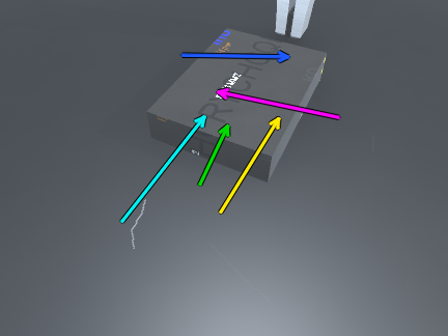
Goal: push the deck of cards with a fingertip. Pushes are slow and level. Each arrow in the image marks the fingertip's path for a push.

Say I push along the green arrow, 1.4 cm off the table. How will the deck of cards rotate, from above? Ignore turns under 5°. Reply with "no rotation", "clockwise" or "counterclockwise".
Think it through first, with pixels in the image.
The push goes from (199, 184) to (227, 126).
In the image, it goes mostly up.
The center of mass is at (244, 92). Projected to the push's height, it's at (244, 85).
The push's line passes through the center of mass.
Pushing up, through the center of mass, slides it with almost no turn.
Answer: no rotation
